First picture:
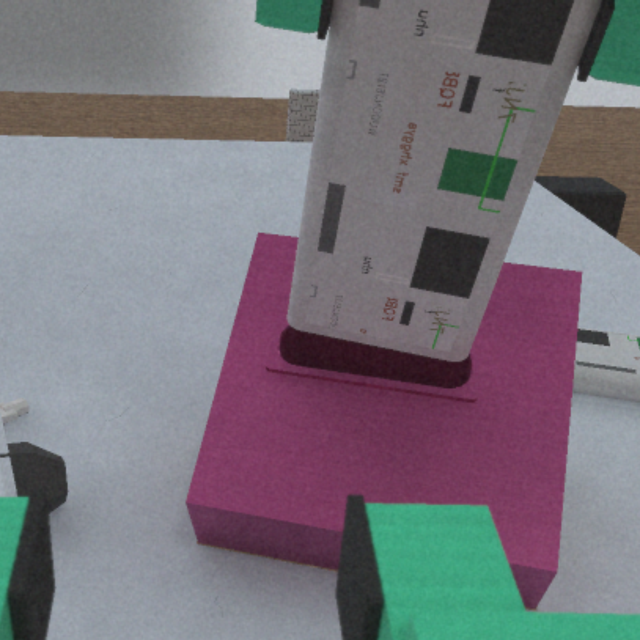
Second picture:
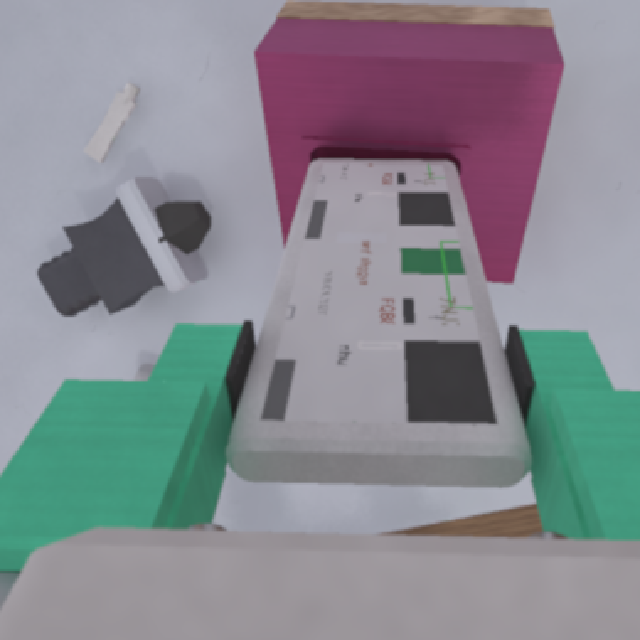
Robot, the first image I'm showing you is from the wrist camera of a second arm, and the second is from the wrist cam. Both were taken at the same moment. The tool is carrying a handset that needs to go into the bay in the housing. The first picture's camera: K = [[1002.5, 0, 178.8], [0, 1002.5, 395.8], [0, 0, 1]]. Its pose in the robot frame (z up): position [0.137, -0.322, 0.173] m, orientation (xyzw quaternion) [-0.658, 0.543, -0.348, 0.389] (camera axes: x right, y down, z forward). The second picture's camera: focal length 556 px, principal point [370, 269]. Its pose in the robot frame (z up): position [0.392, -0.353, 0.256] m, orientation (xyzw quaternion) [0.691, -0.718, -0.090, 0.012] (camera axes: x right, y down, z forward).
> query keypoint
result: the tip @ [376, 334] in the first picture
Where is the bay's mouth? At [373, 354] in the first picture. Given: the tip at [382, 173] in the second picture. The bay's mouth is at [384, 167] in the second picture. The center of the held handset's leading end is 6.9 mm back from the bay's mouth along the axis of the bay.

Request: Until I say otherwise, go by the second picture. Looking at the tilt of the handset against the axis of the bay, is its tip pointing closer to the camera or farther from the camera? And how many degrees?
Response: 11° farther
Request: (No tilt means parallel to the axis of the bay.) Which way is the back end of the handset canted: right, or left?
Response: It's canted right.
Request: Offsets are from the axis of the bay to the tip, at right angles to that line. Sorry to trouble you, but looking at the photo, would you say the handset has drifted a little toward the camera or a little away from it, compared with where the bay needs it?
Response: toward
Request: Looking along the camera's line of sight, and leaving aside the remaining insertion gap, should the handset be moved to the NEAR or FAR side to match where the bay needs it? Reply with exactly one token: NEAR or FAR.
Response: FAR
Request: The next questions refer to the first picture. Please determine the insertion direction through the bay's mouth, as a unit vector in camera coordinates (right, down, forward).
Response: [0.13, 0.49, 0.86]
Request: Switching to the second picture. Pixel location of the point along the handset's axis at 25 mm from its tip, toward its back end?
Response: [382, 206]
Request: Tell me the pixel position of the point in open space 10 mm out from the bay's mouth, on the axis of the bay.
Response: [381, 183]
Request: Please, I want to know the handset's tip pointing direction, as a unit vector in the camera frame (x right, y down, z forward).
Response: [0.02, -0.55, 0.83]
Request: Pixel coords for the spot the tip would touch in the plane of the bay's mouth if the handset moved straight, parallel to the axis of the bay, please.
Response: [384, 162]
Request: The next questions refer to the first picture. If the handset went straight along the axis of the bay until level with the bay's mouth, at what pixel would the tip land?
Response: [375, 347]
